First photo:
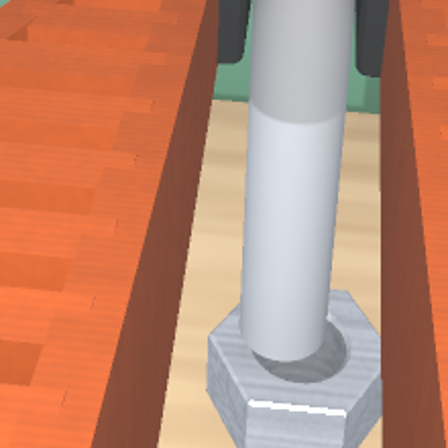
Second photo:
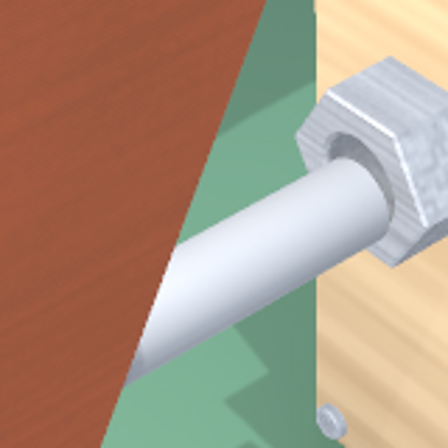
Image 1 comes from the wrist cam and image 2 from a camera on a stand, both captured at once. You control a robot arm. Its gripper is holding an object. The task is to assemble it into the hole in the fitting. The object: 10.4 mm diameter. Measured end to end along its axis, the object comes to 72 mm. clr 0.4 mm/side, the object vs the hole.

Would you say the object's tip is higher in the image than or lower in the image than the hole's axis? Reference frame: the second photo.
Lower
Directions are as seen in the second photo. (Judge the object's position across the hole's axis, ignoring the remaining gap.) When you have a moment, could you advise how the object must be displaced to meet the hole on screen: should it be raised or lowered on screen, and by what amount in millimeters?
Raised, 2 mm
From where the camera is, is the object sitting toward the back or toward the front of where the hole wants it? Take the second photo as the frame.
front
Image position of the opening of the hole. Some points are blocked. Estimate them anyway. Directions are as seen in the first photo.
(300, 342)
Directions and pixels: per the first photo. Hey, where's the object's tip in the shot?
(282, 326)
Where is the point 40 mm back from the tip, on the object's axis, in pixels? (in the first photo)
(300, 54)
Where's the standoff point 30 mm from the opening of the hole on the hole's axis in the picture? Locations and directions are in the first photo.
(317, 145)
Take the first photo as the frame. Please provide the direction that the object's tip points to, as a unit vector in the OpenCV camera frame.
[-0.02, 0.87, 0.48]
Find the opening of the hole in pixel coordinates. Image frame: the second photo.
(357, 181)
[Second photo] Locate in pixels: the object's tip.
(357, 199)
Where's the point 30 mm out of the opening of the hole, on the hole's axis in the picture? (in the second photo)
(149, 298)
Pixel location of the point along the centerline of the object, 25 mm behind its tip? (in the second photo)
(184, 296)
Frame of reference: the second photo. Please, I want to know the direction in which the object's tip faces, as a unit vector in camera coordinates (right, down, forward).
[0.80, -0.41, 0.44]
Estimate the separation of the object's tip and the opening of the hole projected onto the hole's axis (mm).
2 mm
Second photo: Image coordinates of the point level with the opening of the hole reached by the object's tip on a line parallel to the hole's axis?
(371, 191)
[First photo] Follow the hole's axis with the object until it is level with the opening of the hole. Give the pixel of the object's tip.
(281, 339)
